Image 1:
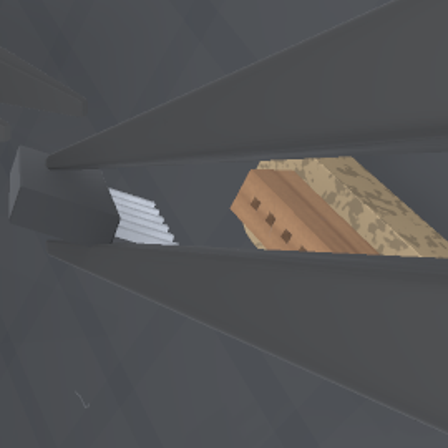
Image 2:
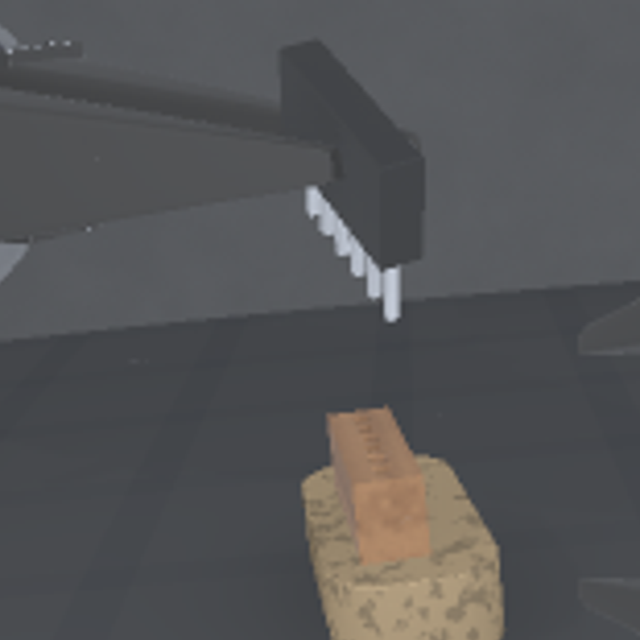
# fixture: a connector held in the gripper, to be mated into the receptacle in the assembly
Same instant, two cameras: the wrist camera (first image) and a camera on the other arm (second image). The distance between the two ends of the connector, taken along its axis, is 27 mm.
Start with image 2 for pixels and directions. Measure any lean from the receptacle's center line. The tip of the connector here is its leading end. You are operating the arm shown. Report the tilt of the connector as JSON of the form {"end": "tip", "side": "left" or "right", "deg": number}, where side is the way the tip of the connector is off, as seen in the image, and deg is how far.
{"end": "tip", "side": "left", "deg": 3}
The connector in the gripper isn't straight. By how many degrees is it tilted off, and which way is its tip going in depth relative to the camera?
29°, tip away from the camera
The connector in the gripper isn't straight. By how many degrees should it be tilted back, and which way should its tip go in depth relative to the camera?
29°, tip toward the camera
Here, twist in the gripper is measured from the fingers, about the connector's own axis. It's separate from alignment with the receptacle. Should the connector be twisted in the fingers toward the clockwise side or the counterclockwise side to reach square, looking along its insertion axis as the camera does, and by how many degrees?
the counterclockwise side, 16 degrees
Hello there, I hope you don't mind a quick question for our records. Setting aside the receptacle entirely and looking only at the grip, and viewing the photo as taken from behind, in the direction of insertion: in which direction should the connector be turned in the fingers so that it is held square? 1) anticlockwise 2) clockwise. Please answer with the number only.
1
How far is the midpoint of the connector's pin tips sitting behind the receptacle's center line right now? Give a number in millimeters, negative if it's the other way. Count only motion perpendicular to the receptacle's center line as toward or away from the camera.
-5.2
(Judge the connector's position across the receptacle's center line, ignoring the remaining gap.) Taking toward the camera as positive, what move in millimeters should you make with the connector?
-5.2 mm
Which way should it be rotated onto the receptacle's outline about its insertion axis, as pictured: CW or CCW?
CW
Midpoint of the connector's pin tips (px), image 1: (164, 226)
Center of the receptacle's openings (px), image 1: (293, 244)
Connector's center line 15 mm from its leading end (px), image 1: (82, 201)
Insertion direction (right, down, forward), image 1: [0.84, 0.00, 0.55]
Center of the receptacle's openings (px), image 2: (371, 443)
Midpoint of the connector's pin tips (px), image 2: (350, 262)
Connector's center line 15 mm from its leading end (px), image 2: (349, 175)
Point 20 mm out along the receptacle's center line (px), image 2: (358, 310)
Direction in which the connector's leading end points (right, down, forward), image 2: [-0.11, 0.68, 0.73]
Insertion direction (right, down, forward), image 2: [0.05, 0.94, 0.33]
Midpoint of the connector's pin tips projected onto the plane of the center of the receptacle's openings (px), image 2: (370, 453)
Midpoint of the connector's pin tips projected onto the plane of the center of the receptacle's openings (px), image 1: (279, 224)
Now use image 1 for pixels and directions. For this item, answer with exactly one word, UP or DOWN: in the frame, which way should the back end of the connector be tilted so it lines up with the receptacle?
DOWN
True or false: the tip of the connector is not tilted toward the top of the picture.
True
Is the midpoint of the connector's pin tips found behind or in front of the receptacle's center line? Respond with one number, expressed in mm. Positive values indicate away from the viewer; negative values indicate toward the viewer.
+3.4
